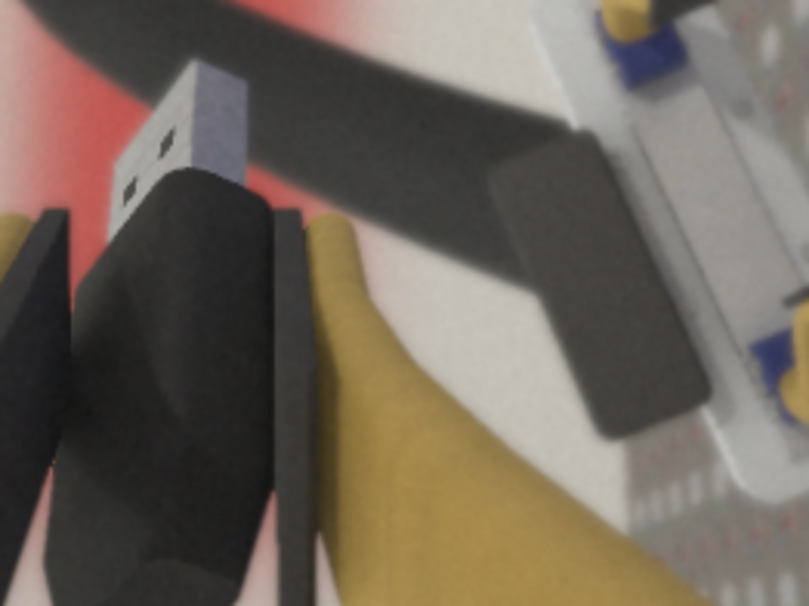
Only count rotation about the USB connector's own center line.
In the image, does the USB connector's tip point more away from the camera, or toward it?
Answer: Away
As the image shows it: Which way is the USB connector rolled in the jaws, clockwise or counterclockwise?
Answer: Clockwise
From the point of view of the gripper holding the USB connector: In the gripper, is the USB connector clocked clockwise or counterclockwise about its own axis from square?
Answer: Clockwise
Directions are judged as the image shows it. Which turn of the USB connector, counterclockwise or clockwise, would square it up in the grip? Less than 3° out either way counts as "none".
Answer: Counterclockwise
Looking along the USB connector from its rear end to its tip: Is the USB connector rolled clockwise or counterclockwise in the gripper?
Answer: Clockwise
